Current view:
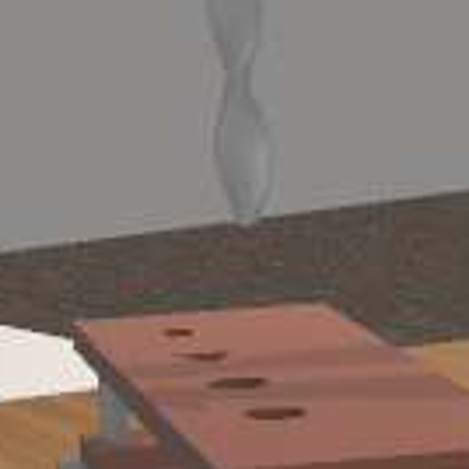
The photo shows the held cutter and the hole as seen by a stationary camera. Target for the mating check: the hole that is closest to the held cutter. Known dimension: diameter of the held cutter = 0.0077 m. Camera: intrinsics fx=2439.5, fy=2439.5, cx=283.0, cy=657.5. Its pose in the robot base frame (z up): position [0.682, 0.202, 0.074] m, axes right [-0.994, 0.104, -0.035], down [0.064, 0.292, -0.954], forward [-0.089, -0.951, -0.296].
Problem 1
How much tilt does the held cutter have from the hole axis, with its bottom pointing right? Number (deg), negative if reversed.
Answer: 0.9

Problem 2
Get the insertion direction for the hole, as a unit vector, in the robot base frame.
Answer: [0.00, 0.00, -1.00]

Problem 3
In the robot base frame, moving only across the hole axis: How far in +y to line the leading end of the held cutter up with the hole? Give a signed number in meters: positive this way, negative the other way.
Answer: -0.002

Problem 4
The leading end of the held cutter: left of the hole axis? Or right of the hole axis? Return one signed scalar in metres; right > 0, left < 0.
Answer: -0.003

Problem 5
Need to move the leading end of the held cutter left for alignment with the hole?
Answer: no

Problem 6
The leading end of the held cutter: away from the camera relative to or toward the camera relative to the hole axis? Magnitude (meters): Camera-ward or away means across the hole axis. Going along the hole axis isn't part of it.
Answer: Hard to tell from this view: somewhere between 0.004 m toward and 0.007 m away. A closer look or another angle would help.

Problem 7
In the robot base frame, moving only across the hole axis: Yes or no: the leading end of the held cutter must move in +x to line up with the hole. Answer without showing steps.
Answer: no

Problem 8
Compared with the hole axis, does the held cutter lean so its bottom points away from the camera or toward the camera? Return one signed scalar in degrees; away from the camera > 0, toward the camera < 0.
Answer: 2.3

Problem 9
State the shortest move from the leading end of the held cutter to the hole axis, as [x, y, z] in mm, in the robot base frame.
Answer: [-3.0, -1.7, 0.0]
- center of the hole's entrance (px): (274, 413)
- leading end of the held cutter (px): (246, 221)
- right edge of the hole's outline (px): (306, 412)
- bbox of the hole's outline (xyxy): [243, 407, 306, 419]
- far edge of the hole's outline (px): (274, 407)
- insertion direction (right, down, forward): [0.04, 0.95, 0.30]
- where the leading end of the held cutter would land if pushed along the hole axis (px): (254, 417)
